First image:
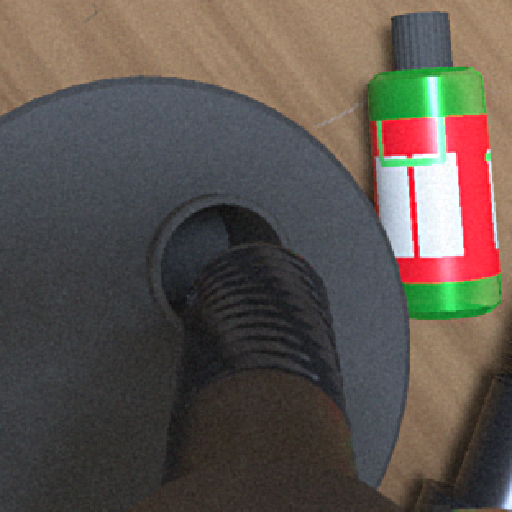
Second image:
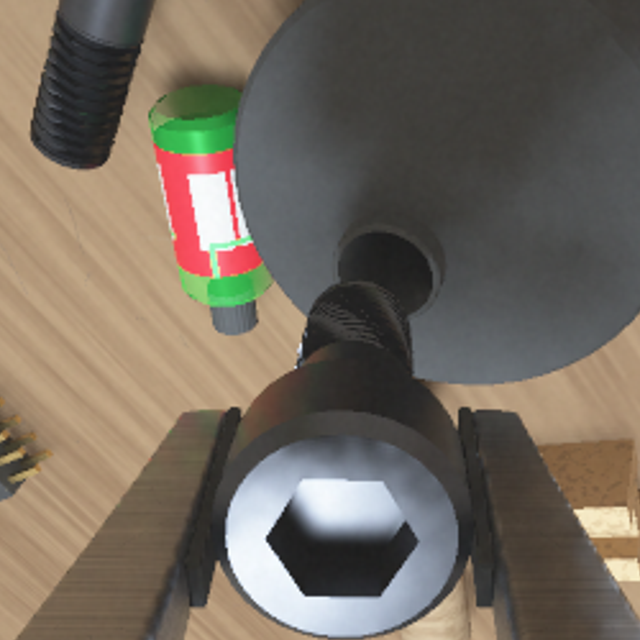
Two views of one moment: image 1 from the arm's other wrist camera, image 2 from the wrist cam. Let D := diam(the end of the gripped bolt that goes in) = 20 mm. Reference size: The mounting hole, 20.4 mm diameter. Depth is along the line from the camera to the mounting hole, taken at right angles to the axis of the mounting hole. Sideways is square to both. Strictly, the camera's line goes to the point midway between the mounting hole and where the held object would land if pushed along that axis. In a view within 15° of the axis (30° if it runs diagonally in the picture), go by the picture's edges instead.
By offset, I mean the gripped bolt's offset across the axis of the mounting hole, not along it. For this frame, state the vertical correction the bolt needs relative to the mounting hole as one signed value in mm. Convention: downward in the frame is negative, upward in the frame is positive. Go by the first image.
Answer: +3 mm
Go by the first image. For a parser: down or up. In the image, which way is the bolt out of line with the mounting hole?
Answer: down
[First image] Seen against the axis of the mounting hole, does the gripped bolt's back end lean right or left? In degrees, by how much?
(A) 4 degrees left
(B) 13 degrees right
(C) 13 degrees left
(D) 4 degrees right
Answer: C
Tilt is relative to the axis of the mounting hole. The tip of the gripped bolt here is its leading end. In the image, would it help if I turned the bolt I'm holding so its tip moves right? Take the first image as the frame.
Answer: No
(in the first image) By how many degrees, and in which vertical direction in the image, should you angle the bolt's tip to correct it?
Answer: 17° down
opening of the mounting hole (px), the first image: (224, 268)
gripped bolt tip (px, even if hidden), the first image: (257, 307)
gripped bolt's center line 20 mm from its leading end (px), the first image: (258, 382)
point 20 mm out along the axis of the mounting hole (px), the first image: (255, 283)
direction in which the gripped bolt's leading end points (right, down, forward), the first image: [-0.04, -0.16, 0.99]
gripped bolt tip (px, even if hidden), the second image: (358, 329)
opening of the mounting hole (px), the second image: (385, 276)
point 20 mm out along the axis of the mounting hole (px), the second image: (359, 329)
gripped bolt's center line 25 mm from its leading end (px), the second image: (354, 376)
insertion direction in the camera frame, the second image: [0.25, -0.65, 0.72]
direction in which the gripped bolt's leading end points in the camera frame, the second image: [0.00, -0.43, 0.90]
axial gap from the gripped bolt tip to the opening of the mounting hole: 24 mm
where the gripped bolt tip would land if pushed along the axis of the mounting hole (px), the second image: (388, 265)
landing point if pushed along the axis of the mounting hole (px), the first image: (219, 286)
